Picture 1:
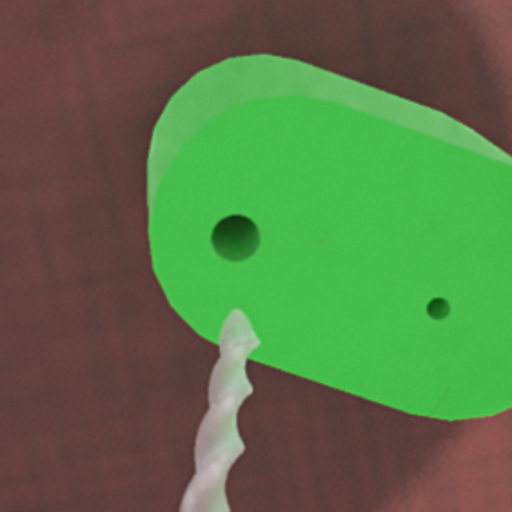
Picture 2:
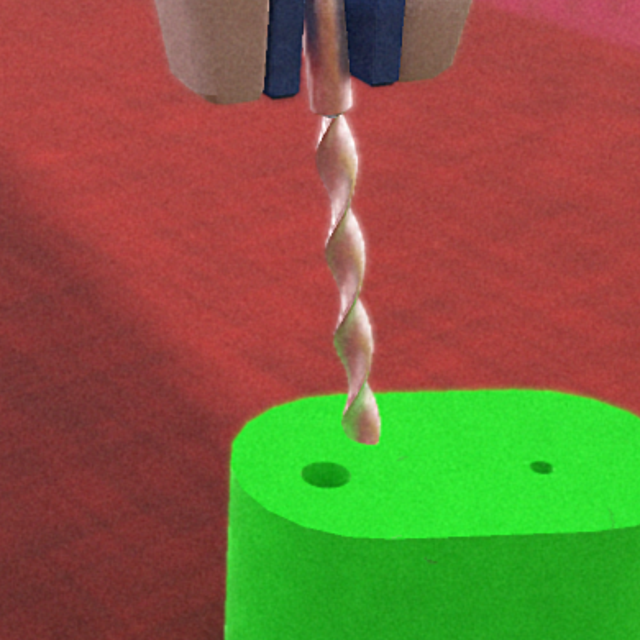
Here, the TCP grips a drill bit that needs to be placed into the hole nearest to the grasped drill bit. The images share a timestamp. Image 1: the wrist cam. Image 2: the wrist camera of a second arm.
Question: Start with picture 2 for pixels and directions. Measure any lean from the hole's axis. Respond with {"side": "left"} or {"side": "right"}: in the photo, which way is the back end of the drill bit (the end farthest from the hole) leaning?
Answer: {"side": "left"}
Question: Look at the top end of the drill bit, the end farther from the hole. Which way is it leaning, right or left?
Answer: Left
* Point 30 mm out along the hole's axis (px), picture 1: (282, 410)
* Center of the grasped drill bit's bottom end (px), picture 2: (362, 437)
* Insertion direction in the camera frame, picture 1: [0.00, -0.18, 0.98]
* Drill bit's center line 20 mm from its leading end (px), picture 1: (217, 461)
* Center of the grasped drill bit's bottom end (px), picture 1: (242, 325)
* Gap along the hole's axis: 6.5 mm
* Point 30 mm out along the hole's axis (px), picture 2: (348, 140)
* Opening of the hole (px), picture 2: (325, 474)
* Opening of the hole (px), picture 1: (235, 238)
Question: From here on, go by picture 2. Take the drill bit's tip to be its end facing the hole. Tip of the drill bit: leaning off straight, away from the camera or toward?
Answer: Away
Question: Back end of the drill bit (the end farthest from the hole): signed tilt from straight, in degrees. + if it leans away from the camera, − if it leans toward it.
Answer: -6°
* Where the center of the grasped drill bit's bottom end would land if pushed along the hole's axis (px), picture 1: (235, 295)
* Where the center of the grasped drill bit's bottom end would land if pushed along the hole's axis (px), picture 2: (356, 505)
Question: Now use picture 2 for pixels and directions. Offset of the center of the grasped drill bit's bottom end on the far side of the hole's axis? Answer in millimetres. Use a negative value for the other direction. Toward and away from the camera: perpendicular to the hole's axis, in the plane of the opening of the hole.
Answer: -4.4
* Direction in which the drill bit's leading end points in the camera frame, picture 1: [0.17, -0.19, 0.97]
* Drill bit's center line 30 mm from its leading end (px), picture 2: (329, 93)
